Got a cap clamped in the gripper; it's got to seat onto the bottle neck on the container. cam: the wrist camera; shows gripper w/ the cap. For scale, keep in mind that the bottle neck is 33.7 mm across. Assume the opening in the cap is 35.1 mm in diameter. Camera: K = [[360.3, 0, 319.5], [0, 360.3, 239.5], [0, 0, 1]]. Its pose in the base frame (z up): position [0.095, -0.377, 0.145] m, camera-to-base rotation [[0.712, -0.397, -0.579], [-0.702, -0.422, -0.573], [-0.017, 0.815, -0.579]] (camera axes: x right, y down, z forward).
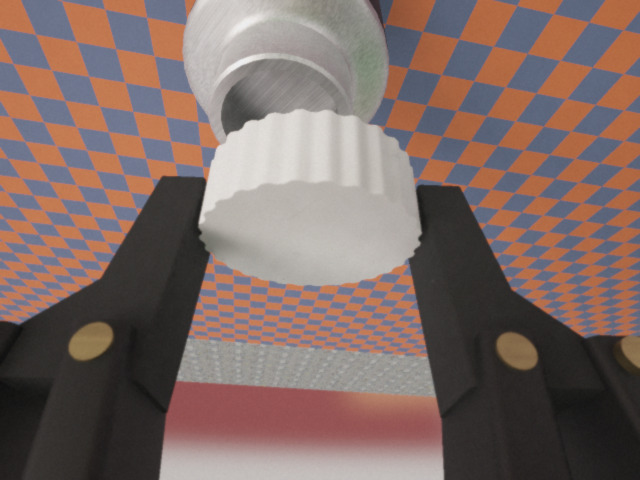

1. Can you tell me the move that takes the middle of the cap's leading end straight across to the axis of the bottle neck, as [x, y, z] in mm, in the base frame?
[-6.1, 4.9, 0.0]

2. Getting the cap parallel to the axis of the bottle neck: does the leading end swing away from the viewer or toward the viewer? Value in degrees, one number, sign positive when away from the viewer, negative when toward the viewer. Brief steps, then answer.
Leading end at (312, 187)
10 mm back along its center line: (310, 230)
If it were straight, that would be at (310, 227)
The difference has a component of 3.9 px away from the viewer
At about 3.28 px/mm, that's 3.9 / 3.28 = 1.2 mm
Its rear end leans asin(1.2 / 10) = 7° that way, so its leading end points toward the viewer
Answer: 7

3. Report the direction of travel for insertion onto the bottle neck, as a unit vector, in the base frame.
[0.00, 0.00, -1.00]

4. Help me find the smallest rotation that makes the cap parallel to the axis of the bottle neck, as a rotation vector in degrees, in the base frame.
[-5, 5, 0]

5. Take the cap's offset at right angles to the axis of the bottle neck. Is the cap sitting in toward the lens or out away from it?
in

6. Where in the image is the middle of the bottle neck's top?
(281, 126)

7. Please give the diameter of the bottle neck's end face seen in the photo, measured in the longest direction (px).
142

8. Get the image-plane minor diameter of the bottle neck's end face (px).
116

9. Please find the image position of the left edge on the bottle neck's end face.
(210, 119)

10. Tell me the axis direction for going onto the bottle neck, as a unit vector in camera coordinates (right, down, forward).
[0.02, -0.81, 0.58]

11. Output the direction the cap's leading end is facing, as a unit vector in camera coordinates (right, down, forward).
[0.01, -0.88, 0.48]

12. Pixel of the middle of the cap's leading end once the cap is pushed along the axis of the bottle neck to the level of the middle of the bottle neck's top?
(314, 124)

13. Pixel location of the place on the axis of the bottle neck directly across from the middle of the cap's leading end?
(273, 189)
